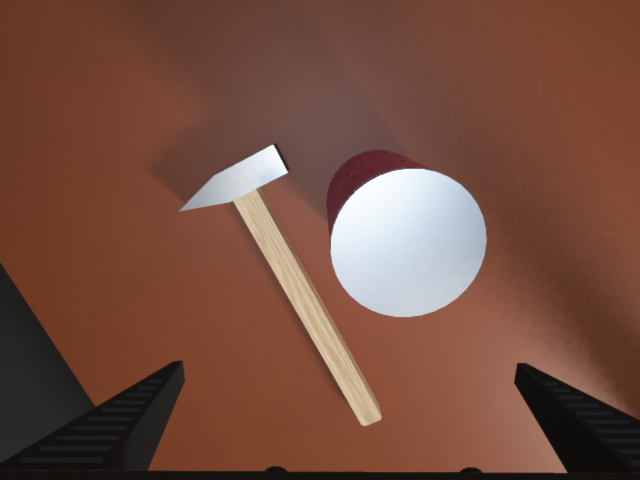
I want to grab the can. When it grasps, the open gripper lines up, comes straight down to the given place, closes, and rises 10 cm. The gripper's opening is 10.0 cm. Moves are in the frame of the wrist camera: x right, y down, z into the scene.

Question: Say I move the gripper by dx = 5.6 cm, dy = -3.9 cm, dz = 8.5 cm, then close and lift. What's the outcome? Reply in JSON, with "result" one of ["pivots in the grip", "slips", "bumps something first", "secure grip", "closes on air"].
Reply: {"result": "bumps something first"}

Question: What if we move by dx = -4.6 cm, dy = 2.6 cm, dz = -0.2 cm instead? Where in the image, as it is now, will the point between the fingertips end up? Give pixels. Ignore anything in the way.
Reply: (196, 461)

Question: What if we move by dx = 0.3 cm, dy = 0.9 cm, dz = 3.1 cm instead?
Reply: (352, 369)
